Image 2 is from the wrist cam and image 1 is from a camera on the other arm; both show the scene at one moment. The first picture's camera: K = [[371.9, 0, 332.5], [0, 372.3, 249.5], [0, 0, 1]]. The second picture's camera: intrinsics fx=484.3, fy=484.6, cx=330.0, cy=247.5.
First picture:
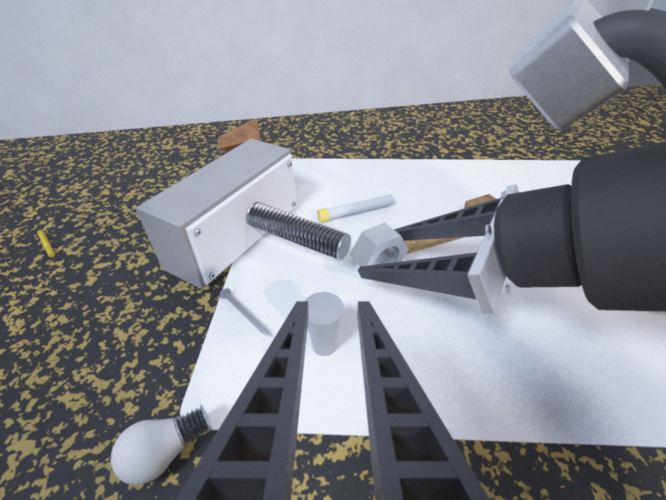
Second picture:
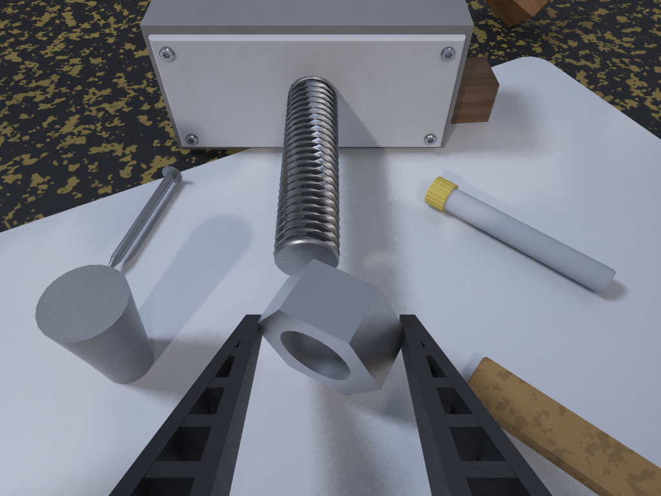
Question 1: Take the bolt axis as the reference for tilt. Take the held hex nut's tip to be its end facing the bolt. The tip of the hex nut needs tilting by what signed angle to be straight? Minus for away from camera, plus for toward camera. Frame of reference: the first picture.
+21°

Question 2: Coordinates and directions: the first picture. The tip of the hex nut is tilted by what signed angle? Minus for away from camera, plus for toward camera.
-21°

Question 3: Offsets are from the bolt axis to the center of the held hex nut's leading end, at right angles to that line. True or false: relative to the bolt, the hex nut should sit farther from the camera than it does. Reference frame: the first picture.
False

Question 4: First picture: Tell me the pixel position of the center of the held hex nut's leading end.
x=371, y=244

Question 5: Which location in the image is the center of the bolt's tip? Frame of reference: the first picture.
x=345, y=247

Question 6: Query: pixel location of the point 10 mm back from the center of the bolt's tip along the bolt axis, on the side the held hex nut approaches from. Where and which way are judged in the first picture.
x=358, y=252

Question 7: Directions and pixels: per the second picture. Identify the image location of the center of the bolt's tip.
x=306, y=261

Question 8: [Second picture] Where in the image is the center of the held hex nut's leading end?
x=345, y=305

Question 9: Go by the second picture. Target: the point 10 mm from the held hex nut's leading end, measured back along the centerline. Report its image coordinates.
x=327, y=334

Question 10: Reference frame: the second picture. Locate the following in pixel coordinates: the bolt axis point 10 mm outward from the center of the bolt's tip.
x=305, y=290

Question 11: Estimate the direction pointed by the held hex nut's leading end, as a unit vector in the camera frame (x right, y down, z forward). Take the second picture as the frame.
[0.47, -0.70, 0.53]

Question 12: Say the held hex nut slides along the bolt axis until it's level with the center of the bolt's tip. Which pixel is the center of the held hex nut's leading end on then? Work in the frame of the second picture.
x=344, y=261

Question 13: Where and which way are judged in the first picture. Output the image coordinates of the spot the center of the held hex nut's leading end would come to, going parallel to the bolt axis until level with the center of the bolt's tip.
x=352, y=237
